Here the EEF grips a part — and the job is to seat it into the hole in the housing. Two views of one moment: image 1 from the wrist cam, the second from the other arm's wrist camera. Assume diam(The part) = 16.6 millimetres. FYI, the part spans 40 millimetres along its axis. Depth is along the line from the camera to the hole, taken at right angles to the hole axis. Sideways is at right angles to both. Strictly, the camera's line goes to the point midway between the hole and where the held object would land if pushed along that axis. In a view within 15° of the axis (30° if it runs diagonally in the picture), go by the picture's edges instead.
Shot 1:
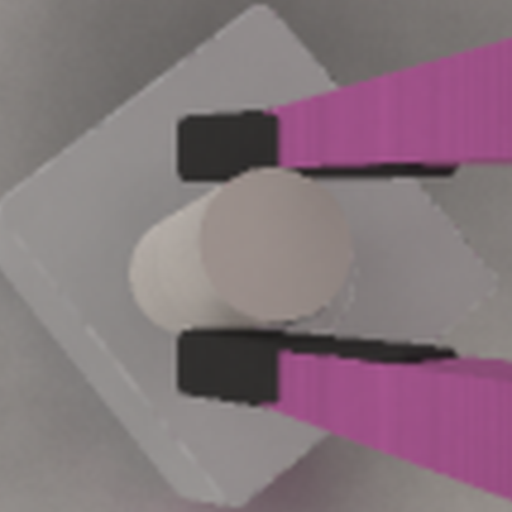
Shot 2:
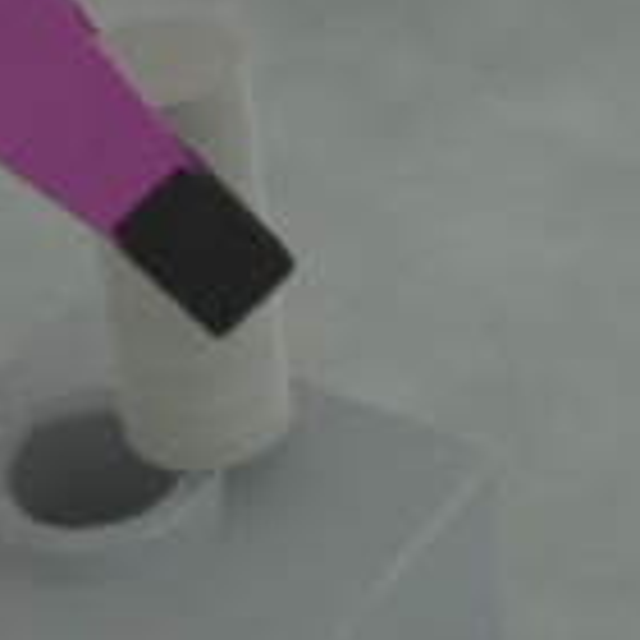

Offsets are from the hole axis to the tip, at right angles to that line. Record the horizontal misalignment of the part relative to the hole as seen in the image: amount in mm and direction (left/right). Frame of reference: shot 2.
12 mm right
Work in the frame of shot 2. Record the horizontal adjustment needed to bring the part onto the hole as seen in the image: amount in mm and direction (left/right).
12 mm left
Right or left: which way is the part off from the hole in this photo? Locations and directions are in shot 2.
It's off to the right.
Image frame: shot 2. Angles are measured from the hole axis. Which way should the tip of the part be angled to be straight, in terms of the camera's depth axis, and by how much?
Away from the camera, 3°
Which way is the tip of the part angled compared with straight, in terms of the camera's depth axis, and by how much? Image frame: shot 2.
Toward the camera, 3°
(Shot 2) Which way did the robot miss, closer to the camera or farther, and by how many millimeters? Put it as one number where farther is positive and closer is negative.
+3 mm
